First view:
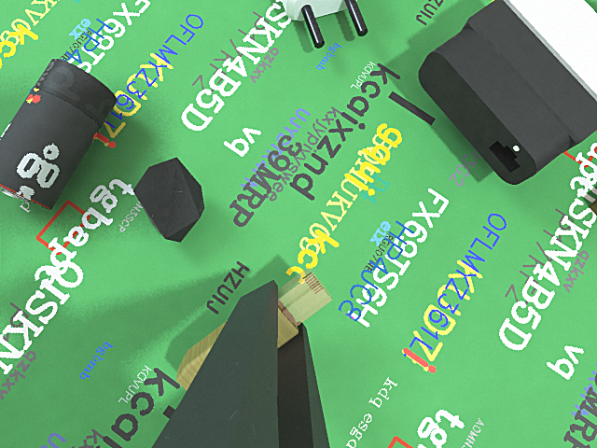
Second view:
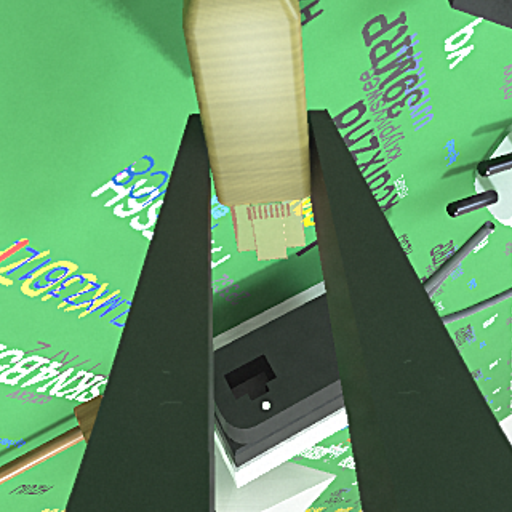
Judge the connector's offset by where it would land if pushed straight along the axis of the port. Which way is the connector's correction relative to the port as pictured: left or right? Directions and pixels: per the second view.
Left

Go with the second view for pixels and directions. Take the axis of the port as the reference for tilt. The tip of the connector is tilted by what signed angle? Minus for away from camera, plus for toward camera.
+10°

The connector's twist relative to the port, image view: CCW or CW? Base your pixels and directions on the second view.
CW

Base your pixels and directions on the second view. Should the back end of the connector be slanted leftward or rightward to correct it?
It should be slanted rightward.

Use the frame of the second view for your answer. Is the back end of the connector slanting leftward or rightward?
It slants leftward.

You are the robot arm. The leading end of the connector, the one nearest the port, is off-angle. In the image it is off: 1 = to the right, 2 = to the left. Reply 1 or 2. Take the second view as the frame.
1
